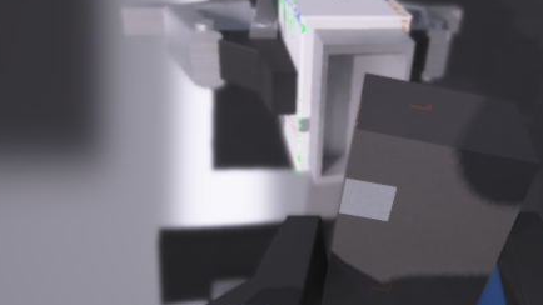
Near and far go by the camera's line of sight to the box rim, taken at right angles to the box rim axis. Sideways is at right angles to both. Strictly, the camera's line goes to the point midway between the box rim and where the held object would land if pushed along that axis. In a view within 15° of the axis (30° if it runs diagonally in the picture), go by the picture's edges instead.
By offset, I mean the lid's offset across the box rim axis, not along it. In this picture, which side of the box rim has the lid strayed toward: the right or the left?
It has strayed toward the right.
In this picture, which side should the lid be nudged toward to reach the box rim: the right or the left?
It should be nudged toward the left.
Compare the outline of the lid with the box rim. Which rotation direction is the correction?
Counterclockwise
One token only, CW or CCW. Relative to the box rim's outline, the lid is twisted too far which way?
CW
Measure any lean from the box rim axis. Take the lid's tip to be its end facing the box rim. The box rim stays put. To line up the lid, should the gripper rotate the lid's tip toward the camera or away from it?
Rotate the tip 12° toward the camera.
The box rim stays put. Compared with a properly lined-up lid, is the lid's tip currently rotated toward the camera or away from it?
The tip is rotated 12° away from the camera.
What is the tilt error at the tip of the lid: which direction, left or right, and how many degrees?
Right, 18°
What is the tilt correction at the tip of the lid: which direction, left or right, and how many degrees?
Left, 18°
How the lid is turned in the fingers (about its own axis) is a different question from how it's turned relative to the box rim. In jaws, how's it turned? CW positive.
+14°
